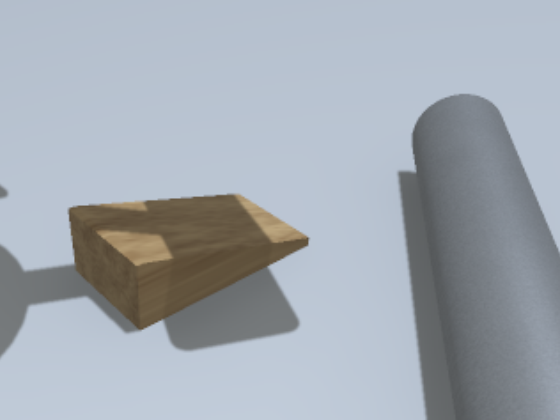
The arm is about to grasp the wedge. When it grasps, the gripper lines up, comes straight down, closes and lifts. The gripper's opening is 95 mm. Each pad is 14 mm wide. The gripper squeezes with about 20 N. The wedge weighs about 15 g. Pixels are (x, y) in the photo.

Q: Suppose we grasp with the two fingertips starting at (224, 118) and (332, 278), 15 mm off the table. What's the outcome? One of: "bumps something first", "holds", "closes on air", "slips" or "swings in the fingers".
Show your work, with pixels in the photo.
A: Way in: clear.
Between the pads: nothing. They close 7 mm short of it.
Answer: closes on air
